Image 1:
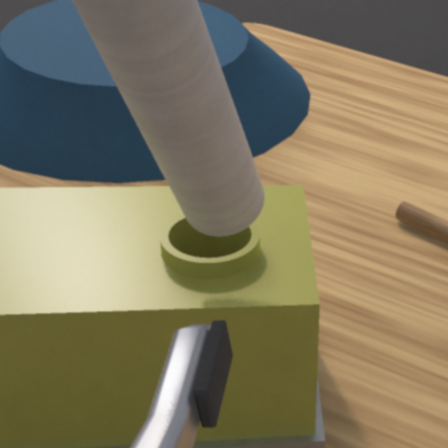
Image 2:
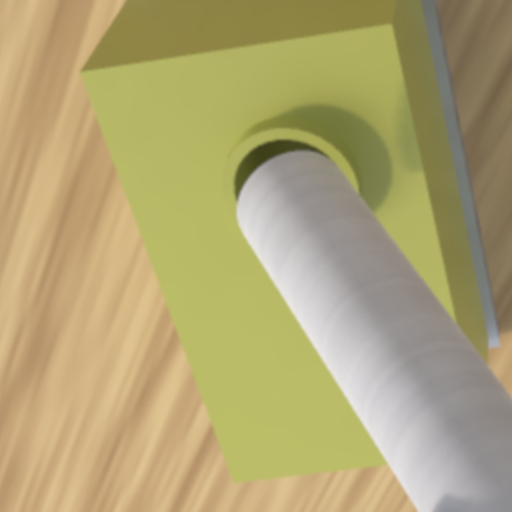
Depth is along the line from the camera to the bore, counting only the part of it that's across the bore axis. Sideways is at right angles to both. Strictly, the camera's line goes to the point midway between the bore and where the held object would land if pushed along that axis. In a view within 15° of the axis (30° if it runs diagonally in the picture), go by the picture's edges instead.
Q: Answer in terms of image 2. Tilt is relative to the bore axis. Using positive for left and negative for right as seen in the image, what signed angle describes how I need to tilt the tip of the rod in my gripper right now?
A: -29°
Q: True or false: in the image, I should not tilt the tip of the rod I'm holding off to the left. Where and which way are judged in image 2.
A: True
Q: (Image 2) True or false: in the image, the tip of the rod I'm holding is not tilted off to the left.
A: False
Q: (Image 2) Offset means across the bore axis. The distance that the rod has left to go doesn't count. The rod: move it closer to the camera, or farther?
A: Farther
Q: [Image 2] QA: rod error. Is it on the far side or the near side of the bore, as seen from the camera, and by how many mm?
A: Near side, 3.4 mm
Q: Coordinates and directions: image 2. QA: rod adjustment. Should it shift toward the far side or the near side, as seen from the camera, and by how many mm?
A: Far side, 3.4 mm
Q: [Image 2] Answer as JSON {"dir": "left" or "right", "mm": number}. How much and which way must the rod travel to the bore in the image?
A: {"dir": "left", "mm": 0.6}
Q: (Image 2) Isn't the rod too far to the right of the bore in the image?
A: Yes
